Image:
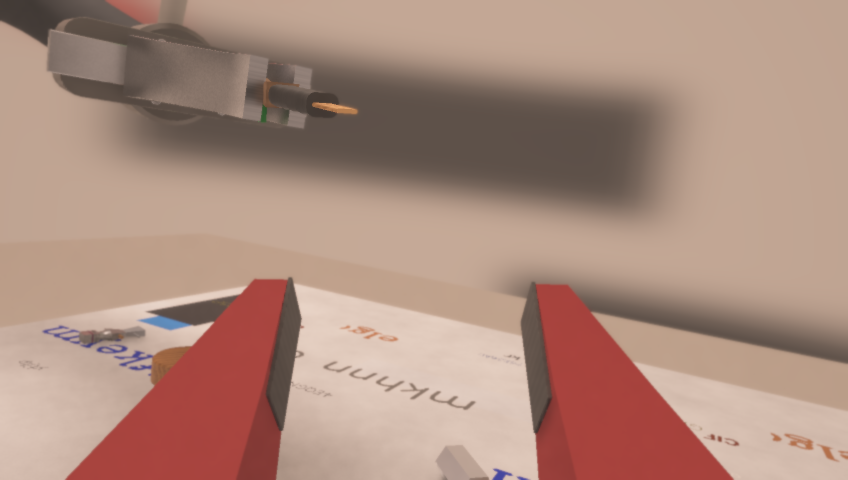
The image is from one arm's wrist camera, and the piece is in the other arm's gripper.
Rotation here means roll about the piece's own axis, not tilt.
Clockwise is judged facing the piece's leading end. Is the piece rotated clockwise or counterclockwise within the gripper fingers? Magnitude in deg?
6° counterclockwise

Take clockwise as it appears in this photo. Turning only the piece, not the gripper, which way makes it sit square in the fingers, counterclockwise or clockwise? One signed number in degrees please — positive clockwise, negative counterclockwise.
6

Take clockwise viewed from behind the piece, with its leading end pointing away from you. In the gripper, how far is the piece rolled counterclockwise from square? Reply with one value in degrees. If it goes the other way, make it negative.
-6
